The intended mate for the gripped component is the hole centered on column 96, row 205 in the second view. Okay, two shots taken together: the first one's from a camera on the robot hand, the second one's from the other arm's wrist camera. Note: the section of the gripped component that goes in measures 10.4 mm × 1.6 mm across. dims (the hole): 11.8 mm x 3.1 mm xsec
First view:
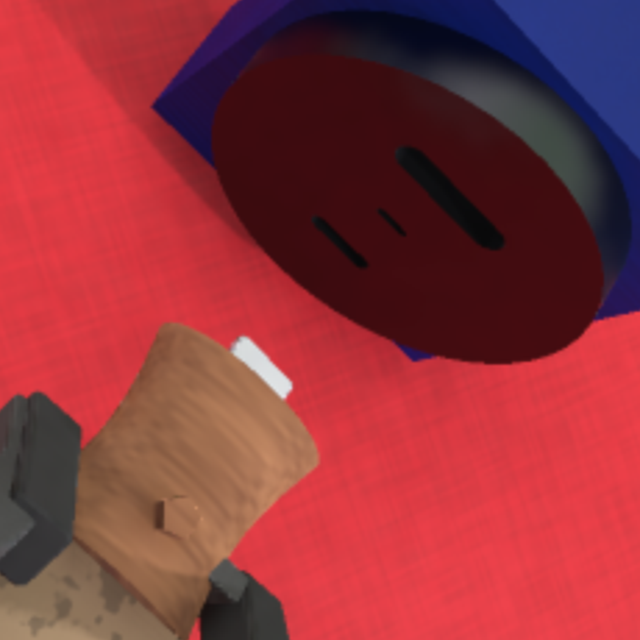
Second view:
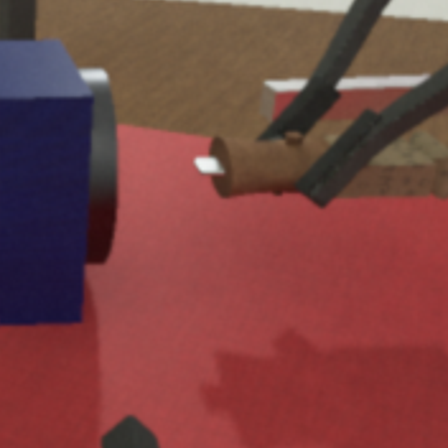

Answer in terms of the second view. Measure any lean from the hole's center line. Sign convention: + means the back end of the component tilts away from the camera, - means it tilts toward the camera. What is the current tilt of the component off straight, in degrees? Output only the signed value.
-3
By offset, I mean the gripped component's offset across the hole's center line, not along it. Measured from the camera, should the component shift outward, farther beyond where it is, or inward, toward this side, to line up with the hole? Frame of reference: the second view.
Outward
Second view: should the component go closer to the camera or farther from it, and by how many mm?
farther from the camera, 9 mm
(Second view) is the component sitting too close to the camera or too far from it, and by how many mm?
too close to the camera, 9 mm
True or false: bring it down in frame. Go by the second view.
True
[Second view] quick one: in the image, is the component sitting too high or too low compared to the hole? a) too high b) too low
a
